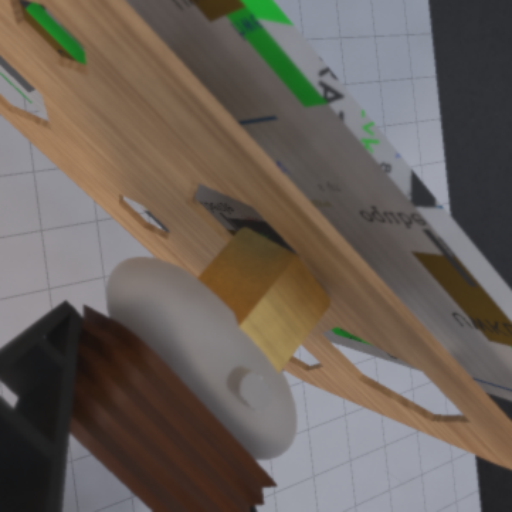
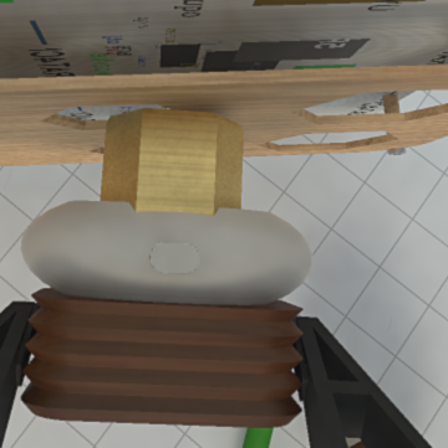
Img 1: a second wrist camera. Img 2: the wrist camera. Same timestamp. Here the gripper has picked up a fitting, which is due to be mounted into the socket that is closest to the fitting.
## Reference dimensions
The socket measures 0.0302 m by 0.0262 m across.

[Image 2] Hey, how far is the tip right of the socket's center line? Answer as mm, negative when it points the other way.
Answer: 12.5

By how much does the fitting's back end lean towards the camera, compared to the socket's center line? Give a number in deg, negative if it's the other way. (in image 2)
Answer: 0

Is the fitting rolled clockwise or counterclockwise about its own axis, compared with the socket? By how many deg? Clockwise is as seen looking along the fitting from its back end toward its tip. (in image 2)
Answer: 2° clockwise

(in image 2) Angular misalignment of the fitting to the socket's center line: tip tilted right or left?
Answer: right

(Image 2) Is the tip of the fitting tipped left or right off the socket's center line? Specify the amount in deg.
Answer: 6° right

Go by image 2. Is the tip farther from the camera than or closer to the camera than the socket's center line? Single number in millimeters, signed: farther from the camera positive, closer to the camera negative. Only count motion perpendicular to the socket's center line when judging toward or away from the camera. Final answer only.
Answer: -3.2

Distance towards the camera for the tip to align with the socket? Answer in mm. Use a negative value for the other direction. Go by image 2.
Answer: -3.2
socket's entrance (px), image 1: [239, 228]
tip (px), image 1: [278, 269]
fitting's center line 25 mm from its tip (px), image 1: [208, 355]
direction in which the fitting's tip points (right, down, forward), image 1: [0.65, -0.68, 0.34]
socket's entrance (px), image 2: [116, 118]
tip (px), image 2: [175, 120]
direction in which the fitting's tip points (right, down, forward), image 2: [0.05, -0.97, 0.24]
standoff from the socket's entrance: 1.5 mm
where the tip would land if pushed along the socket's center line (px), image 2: [175, 113]
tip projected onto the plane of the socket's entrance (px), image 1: [282, 264]

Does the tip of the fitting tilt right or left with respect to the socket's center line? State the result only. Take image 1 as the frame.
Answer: right

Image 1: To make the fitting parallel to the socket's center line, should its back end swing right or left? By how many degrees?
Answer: 5° right

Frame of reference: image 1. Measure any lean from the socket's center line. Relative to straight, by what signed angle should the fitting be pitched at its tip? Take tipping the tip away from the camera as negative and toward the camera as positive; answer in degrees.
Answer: +3°
